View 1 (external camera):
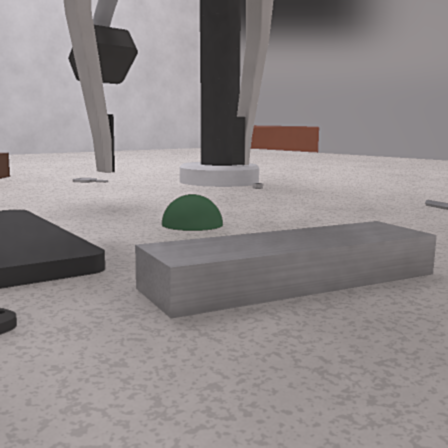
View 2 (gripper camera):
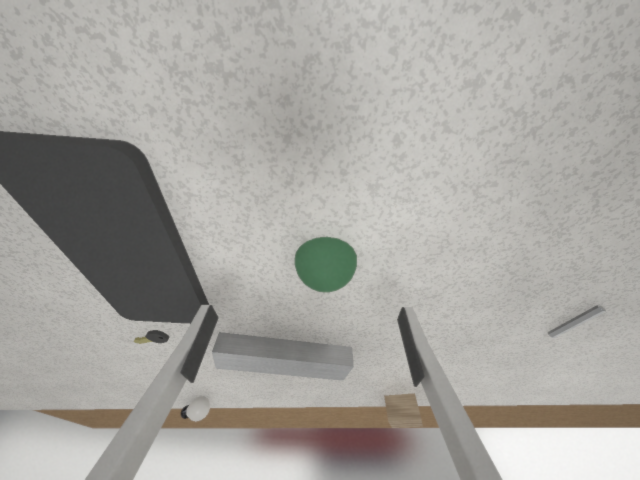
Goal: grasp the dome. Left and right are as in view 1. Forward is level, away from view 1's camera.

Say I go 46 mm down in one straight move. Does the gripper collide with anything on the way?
Yes
